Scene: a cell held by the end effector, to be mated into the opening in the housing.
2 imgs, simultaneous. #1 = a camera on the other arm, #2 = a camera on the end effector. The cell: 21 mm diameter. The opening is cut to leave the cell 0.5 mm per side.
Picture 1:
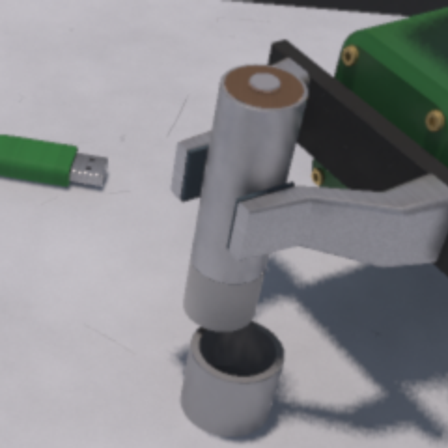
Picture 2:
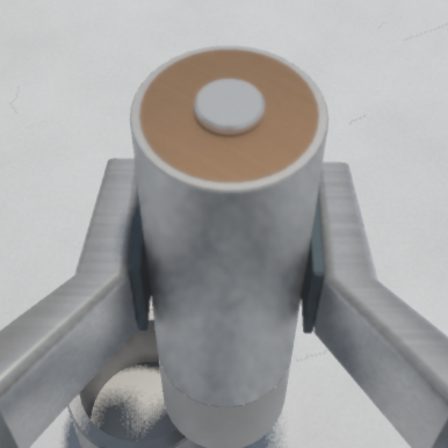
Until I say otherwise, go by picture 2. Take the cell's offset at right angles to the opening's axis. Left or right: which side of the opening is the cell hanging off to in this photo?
right
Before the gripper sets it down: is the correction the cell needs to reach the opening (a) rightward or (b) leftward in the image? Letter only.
b
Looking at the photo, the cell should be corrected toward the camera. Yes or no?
No
